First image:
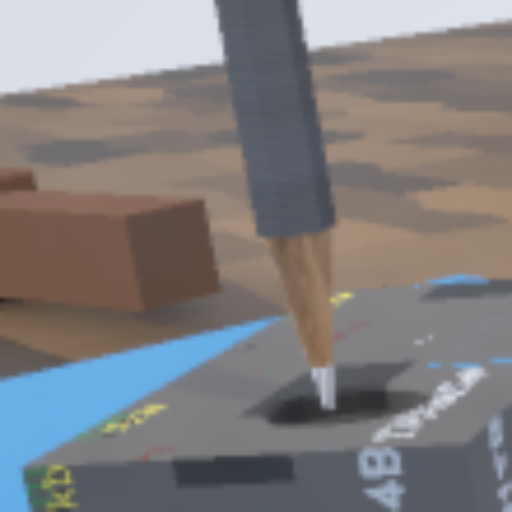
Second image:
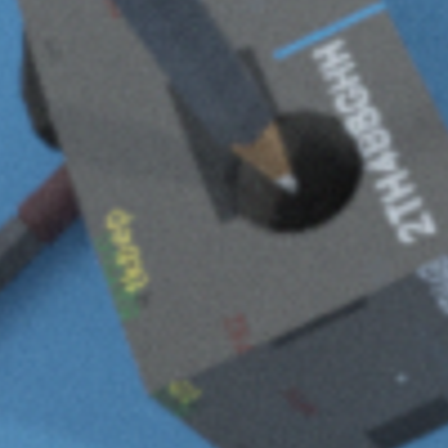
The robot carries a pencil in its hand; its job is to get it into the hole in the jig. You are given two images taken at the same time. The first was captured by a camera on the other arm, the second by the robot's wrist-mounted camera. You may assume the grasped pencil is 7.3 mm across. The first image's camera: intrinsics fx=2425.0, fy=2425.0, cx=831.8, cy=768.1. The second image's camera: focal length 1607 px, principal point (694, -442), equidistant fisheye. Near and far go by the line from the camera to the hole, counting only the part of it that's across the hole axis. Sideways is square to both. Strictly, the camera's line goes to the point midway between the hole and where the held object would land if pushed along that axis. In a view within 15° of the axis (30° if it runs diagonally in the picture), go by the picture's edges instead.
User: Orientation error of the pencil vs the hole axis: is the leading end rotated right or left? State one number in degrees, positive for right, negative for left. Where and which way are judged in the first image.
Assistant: 0.0
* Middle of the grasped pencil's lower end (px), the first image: (329, 408)
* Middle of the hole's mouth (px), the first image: (348, 404)
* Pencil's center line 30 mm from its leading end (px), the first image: (270, 78)
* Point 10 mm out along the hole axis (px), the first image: (330, 298)
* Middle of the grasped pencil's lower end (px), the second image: (291, 186)
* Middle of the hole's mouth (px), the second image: (294, 168)
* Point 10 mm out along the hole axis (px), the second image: (265, 127)
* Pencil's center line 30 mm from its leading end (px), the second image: (193, 51)
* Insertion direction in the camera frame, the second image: [0.10, 0.72, 0.68]
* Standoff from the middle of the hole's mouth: 0 mm
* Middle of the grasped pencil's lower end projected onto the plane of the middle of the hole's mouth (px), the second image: (291, 187)
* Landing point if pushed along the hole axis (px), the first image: (329, 410)
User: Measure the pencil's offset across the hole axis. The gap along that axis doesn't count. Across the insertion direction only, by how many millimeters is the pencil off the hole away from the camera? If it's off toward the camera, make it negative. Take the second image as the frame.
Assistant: -2 mm
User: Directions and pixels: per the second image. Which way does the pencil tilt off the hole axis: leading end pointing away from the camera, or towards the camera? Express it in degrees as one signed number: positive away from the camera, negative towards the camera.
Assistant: -0.1
